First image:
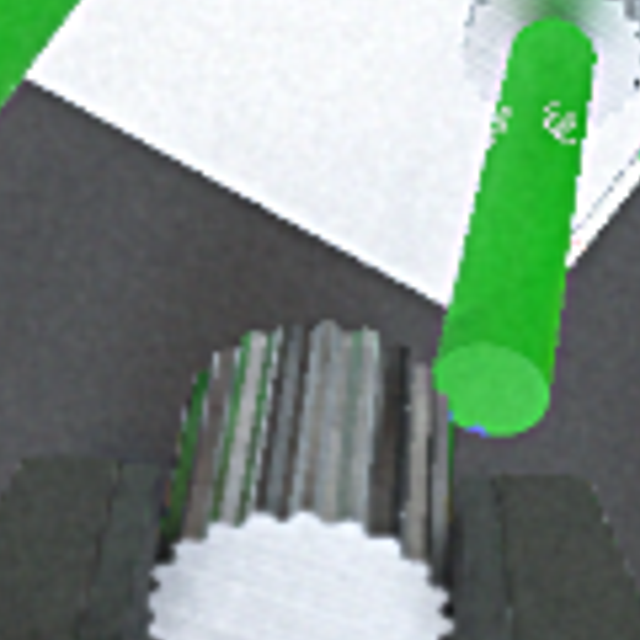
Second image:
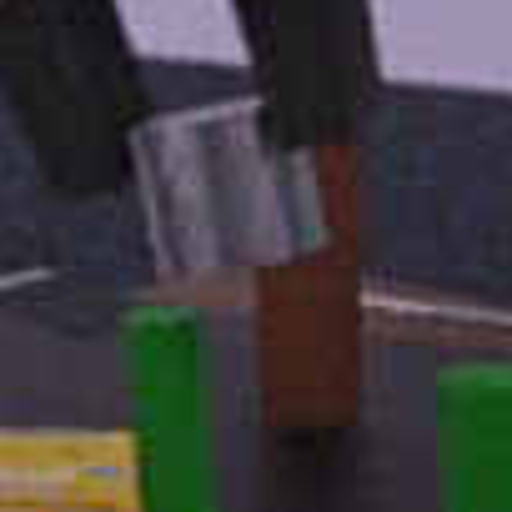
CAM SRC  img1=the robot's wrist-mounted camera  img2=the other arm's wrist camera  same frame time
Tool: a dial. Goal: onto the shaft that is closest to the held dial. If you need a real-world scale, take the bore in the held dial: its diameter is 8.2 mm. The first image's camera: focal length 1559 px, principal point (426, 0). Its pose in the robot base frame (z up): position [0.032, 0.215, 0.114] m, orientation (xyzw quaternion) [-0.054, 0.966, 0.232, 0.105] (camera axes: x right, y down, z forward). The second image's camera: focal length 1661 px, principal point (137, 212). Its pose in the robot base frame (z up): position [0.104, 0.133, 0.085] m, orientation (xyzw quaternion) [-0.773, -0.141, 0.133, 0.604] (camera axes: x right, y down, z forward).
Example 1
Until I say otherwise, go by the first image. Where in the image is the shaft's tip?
(489, 390)
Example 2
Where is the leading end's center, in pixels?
(320, 423)
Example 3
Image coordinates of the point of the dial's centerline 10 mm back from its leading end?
(305, 551)
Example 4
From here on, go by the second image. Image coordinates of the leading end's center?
(242, 257)
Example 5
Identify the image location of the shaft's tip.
(159, 314)
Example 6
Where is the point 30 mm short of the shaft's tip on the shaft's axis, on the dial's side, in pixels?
(134, 23)
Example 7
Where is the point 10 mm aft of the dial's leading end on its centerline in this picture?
(222, 159)
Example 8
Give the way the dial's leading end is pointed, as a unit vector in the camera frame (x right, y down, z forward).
[0.21, 0.97, 0.11]
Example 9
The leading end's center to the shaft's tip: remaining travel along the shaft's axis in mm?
6.4 mm
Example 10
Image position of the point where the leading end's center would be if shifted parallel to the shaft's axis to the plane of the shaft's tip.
(247, 319)
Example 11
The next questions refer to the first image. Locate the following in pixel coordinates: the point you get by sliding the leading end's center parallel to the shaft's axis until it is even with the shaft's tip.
(342, 354)
